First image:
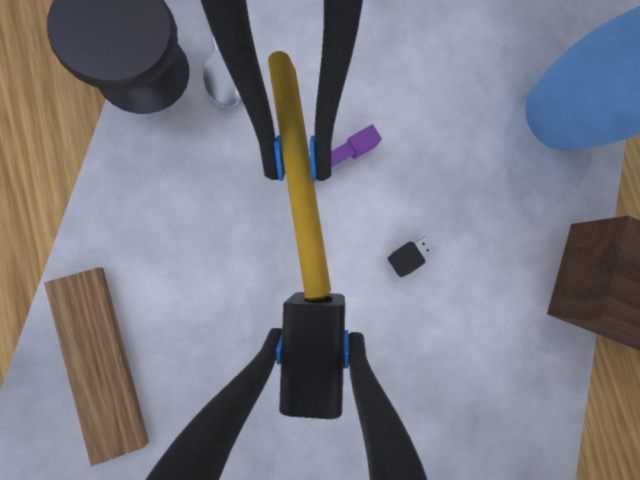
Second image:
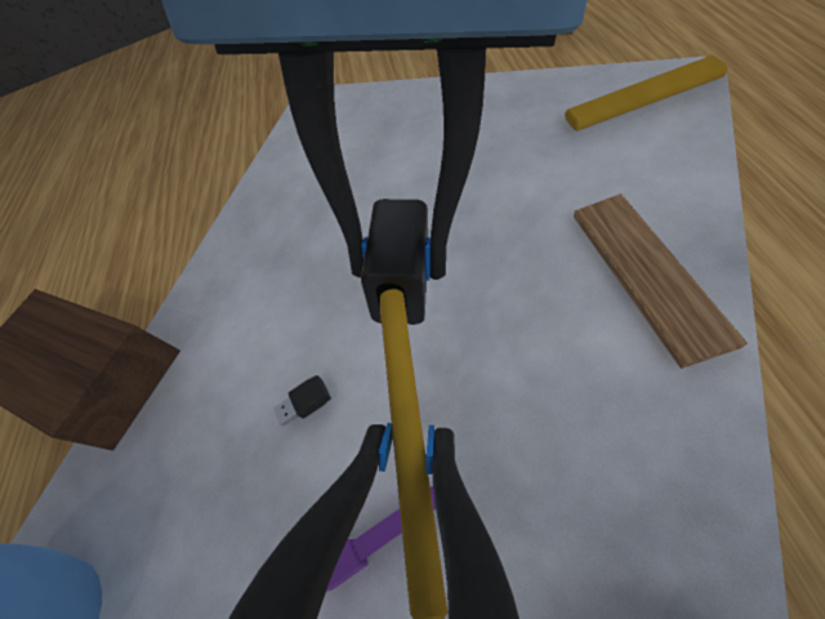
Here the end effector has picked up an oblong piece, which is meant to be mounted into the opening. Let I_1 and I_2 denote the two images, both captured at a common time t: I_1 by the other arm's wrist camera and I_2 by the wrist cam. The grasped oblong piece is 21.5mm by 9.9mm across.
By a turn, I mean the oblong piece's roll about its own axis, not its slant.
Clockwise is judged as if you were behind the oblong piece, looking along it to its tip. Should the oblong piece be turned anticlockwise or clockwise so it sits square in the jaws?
Anticlockwise
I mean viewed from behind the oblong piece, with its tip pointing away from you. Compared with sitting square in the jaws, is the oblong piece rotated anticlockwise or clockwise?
Clockwise
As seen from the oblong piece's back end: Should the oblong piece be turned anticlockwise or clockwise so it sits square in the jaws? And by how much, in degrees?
6.9 deg anticlockwise
